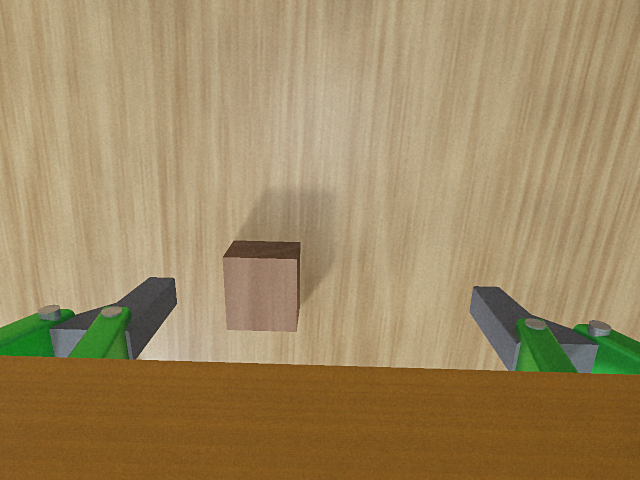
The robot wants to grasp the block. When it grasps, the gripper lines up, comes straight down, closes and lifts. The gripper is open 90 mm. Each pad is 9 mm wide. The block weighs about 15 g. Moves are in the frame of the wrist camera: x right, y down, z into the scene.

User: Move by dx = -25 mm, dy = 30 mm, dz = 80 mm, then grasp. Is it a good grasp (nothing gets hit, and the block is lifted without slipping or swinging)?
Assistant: No

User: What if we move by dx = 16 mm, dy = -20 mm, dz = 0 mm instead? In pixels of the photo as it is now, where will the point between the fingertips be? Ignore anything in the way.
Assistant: (374, 229)

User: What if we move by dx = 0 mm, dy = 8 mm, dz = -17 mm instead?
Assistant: (323, 334)
